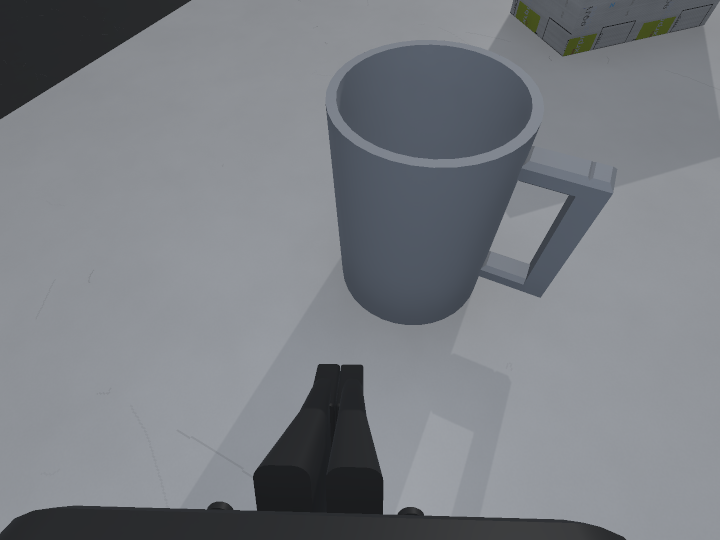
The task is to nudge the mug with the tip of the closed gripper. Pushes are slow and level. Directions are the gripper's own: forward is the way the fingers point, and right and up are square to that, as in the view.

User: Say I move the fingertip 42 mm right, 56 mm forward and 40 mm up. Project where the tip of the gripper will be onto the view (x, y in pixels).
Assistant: [450, 225]

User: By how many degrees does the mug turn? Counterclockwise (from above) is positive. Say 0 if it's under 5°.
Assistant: 13

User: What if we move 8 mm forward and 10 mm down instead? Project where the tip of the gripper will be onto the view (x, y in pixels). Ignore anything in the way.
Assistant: [343, 397]

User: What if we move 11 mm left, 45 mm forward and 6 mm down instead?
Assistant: [323, 334]
